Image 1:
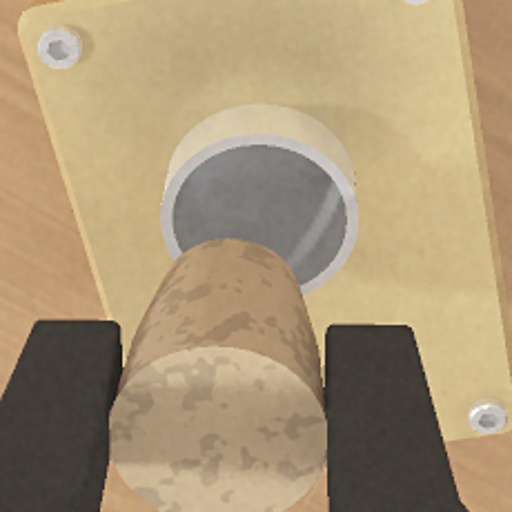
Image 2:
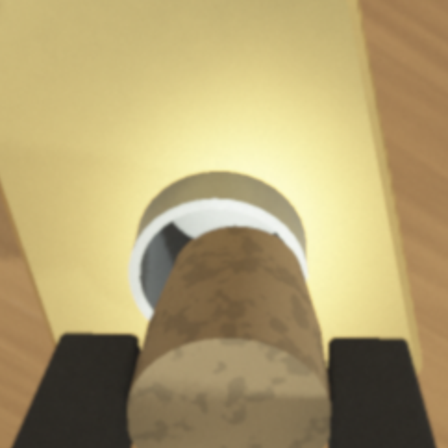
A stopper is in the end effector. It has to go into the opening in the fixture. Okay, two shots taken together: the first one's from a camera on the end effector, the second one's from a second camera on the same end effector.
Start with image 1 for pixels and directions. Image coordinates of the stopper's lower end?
[230, 300]
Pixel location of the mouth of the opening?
[259, 221]
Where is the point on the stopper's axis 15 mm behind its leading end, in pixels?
[224, 374]
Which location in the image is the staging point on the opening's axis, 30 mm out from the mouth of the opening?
[253, 371]
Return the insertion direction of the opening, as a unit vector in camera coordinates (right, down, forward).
[0.01, -0.41, 0.91]
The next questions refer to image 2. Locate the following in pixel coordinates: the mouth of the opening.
[218, 277]
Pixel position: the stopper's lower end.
[238, 280]
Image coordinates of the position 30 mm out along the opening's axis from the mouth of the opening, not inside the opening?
[202, 419]
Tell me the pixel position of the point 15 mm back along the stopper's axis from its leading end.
[233, 354]
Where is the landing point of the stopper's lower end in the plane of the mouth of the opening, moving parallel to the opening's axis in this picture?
[241, 243]
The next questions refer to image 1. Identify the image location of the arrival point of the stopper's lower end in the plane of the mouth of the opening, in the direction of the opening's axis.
[234, 258]
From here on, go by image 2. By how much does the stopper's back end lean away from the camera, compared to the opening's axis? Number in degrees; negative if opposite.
+2
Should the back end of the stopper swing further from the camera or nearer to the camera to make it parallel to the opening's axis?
Nearer
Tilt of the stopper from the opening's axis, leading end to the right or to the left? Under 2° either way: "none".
none
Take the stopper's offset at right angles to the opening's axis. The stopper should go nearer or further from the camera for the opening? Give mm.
Further, 6 mm.
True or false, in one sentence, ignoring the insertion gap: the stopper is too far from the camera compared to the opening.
False, it is not too far from the camera.
